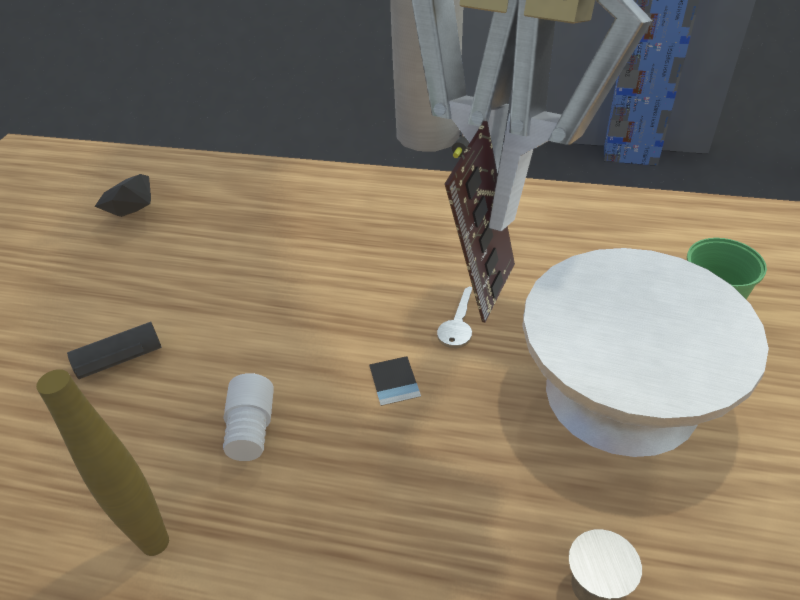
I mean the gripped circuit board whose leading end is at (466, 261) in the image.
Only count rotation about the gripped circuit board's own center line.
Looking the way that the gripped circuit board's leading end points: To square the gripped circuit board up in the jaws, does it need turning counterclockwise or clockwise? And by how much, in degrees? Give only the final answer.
8 degrees counterclockwise

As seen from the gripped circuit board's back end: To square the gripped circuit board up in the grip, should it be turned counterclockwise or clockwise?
counterclockwise

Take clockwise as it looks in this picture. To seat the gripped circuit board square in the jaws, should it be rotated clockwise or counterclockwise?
clockwise
